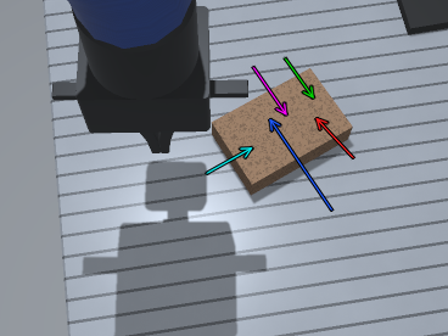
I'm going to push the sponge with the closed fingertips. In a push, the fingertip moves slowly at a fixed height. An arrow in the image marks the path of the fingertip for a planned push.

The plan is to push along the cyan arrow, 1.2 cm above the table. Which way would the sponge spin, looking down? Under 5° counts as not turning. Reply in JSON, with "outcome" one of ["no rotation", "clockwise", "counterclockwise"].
{"outcome": "no rotation"}
